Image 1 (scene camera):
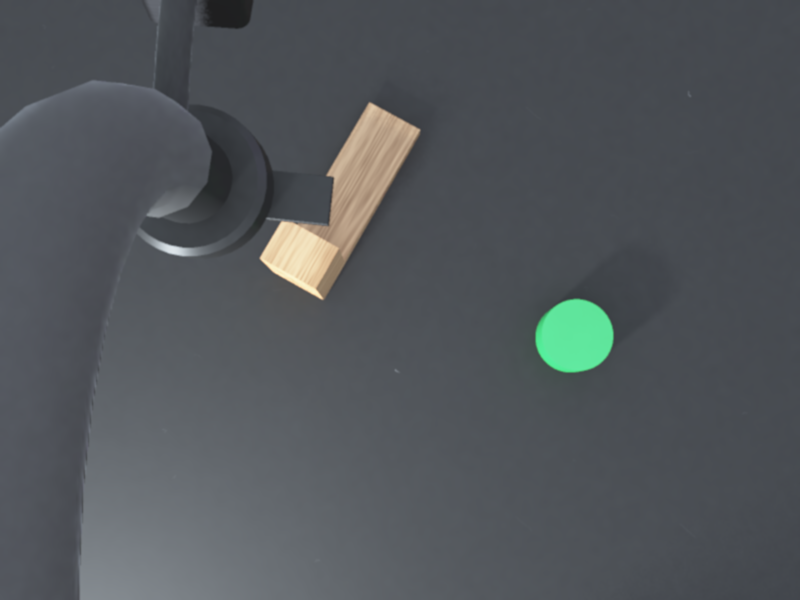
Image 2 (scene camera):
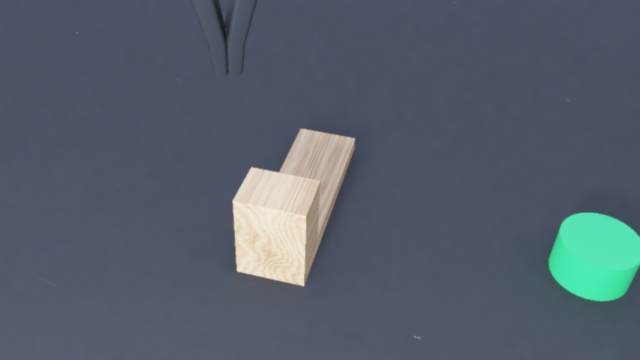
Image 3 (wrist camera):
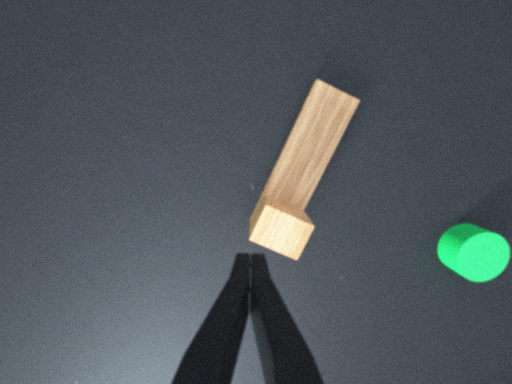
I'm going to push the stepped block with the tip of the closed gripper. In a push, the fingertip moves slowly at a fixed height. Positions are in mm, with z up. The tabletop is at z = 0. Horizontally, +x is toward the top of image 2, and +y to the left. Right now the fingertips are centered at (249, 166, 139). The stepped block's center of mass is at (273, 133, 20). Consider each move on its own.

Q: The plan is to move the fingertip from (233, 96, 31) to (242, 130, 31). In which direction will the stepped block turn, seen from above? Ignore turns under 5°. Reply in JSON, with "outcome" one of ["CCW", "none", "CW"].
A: {"outcome": "CW"}

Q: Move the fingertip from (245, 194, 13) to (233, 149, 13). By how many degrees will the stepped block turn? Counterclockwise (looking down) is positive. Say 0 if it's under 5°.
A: 25

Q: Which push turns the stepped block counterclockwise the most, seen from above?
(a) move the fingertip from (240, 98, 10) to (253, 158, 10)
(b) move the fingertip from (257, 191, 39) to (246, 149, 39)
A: (b)

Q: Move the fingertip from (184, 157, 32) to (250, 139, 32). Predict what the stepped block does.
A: It slides along with almost no turn.

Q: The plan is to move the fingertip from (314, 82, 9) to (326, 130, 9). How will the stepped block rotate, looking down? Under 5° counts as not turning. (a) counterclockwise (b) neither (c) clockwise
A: a

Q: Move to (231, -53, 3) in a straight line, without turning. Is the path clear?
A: No.
